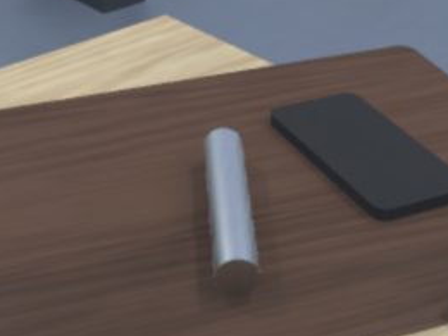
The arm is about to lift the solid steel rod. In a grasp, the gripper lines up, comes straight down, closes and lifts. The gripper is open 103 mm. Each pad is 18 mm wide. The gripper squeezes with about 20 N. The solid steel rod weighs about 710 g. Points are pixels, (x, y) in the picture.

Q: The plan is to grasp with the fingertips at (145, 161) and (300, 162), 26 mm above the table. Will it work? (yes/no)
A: no
